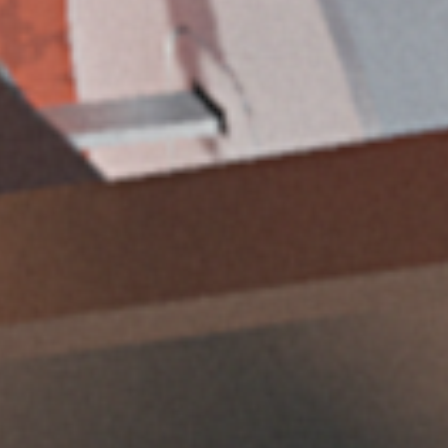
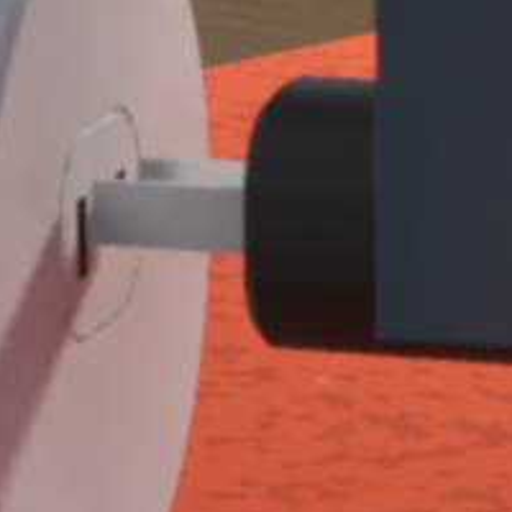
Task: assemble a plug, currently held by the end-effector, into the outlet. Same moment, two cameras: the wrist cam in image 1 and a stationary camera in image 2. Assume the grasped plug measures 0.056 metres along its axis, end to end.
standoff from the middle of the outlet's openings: 1.8 mm
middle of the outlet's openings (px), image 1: x=211, y=165

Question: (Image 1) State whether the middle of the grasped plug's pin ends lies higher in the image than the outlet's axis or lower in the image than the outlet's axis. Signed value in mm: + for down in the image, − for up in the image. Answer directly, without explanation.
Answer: 0.3
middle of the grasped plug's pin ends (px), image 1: x=203, y=170
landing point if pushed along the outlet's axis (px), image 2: x=97, y=198
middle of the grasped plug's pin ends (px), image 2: x=115, y=198

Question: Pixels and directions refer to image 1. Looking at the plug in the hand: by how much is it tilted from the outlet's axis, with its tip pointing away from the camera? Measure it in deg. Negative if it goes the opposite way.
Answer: 1
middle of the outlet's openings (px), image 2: x=102, y=223

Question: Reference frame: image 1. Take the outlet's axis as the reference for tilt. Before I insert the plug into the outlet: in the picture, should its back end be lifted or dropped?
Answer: Dropped

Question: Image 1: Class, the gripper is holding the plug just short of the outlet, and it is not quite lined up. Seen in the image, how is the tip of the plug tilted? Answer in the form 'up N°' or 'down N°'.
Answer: down 3°
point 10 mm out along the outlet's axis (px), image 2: x=200, y=228
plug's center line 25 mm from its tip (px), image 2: x=361, y=215
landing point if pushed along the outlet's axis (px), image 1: x=224, y=167

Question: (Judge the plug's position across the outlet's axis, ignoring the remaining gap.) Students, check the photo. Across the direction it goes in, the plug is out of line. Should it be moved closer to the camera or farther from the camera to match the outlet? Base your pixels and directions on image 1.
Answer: Farther

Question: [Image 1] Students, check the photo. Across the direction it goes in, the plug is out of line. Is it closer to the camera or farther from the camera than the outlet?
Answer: Closer
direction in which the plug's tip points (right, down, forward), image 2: [-0.98, -0.06, 0.19]

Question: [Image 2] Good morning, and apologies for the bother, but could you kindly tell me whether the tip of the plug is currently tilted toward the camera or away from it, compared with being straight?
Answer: Away

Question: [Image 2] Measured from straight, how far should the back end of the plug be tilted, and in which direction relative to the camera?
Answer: 3°, away from the camera
